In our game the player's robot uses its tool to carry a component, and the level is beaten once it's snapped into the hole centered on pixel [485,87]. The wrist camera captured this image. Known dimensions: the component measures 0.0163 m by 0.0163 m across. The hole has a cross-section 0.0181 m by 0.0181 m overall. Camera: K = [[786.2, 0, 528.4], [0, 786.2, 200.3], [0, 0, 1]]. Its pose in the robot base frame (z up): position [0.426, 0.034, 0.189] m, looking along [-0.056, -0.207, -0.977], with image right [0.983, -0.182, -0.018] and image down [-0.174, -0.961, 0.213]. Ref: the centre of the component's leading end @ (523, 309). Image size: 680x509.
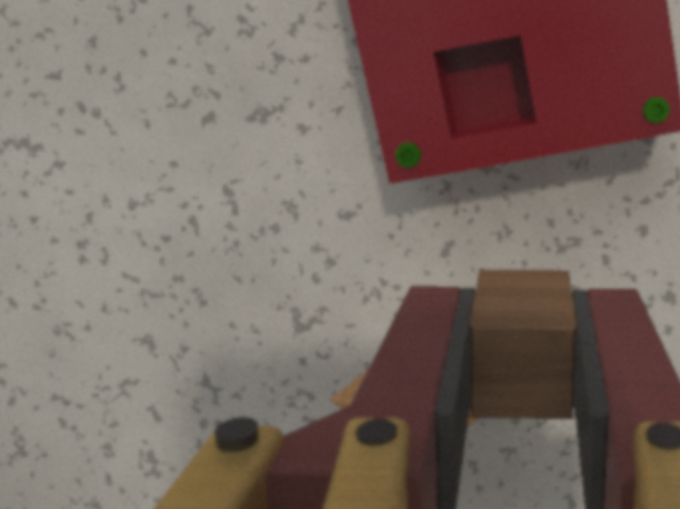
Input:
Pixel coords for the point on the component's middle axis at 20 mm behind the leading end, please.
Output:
(522, 361)
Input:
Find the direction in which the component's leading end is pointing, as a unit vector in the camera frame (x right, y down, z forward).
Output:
[0.00, -0.28, 0.96]
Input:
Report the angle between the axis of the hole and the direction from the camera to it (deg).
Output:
6 deg
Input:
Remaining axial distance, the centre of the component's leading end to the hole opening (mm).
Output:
Unclear when looking along the axis: probably 15 to 33 mm. A side view would help.
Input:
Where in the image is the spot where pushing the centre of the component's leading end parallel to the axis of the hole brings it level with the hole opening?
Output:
(526, 270)
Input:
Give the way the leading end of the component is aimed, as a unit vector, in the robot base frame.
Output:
[0.00, 0.08, -1.00]
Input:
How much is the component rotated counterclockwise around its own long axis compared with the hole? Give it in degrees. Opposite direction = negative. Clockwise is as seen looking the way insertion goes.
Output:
-11
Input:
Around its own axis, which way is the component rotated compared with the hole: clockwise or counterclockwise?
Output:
clockwise
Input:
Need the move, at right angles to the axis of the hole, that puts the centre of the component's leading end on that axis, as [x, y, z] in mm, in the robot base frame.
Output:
[-1.1, 39.8, 0.0]
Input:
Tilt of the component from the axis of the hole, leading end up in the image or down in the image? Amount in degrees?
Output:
up, 4 deg
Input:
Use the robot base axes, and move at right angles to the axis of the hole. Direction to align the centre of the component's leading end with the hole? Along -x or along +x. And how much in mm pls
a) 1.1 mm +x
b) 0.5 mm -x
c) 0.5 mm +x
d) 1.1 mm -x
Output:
d
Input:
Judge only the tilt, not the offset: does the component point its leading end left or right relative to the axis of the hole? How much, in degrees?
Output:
left, 1 deg
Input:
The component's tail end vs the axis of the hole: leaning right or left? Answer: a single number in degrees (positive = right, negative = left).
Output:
1
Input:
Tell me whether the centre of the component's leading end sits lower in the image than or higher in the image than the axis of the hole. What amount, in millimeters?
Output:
lower, 38.9 mm
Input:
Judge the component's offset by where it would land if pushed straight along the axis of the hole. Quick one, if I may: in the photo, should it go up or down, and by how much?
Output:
Up, 38.9 mm
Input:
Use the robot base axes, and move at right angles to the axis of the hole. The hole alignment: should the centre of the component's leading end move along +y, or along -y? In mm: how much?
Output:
+y, 39.8 mm
